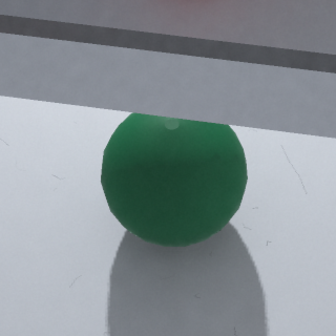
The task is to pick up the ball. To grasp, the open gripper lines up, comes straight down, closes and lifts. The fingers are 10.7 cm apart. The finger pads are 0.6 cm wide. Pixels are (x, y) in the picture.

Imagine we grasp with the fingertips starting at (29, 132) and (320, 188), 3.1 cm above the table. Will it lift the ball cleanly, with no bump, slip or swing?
Yes
